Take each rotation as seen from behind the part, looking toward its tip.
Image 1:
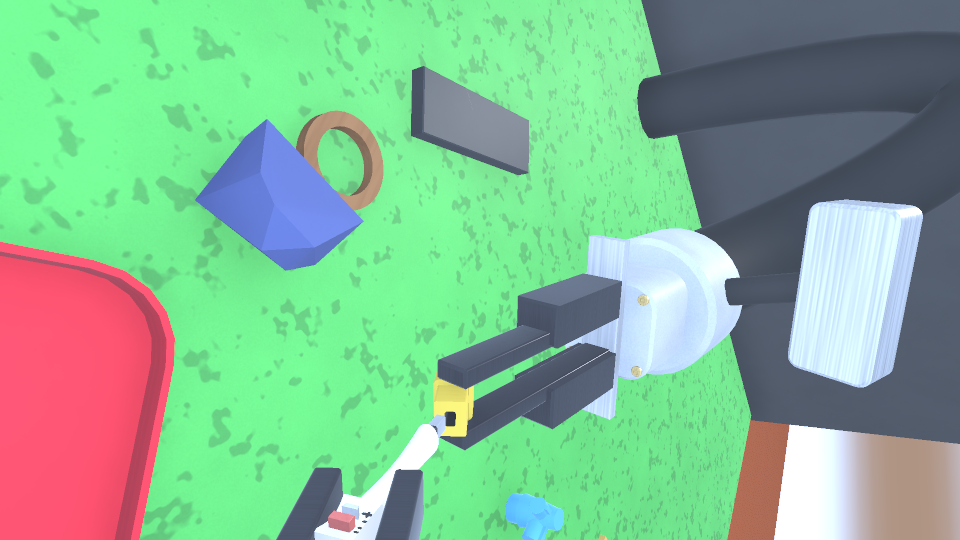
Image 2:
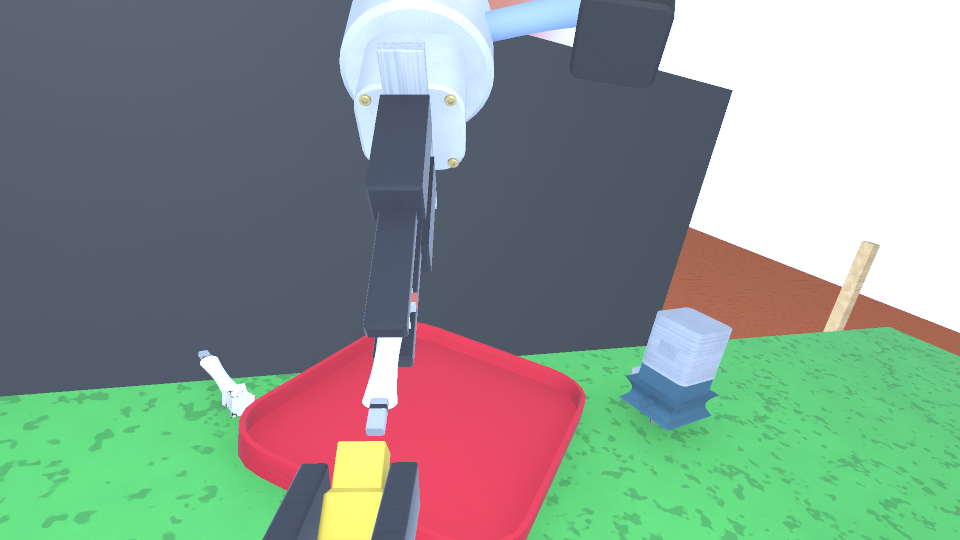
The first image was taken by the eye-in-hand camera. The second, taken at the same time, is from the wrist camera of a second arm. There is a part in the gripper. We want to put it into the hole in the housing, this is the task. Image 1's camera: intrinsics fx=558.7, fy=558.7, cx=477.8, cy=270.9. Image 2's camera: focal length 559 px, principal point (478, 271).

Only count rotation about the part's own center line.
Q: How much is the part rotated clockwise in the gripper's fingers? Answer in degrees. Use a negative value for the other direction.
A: 0
